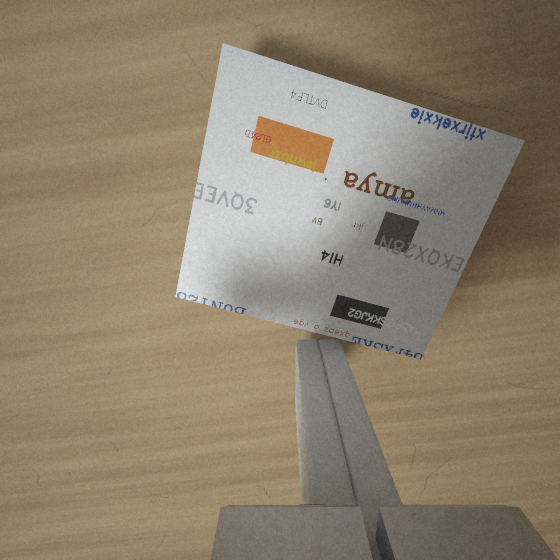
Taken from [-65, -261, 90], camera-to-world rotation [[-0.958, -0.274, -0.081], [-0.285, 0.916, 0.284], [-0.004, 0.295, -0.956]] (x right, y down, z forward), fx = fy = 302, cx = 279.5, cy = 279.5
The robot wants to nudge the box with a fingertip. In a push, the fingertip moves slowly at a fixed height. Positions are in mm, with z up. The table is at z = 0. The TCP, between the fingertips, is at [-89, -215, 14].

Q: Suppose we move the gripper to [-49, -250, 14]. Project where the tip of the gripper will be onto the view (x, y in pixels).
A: [207, 213]

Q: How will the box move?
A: It slides, and turns clockwise by about 30° (seen from above).

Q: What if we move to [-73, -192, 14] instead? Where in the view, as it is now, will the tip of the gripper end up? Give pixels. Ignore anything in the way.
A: [243, 418]

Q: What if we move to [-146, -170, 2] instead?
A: [416, 487]

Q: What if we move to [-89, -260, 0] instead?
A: [361, 214]

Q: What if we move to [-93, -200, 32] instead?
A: [320, 467]
